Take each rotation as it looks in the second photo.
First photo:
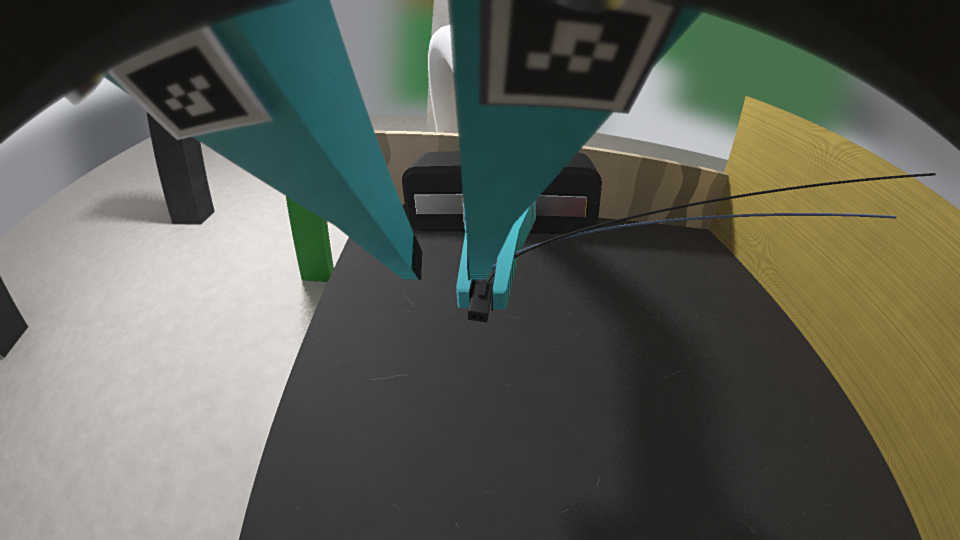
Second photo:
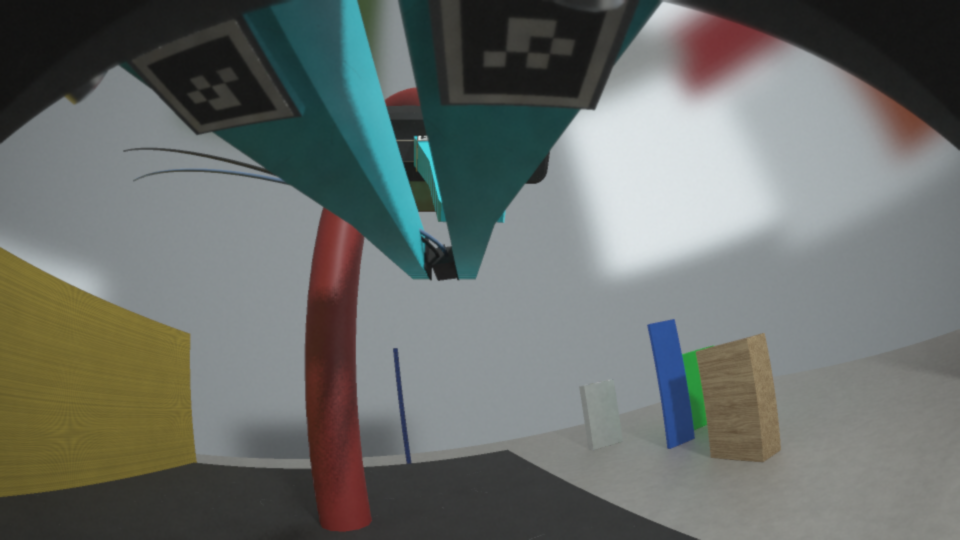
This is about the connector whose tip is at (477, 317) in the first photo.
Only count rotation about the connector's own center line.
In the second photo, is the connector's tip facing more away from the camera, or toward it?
away
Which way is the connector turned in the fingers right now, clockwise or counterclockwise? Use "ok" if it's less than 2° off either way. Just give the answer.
counterclockwise
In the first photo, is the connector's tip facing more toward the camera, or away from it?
toward
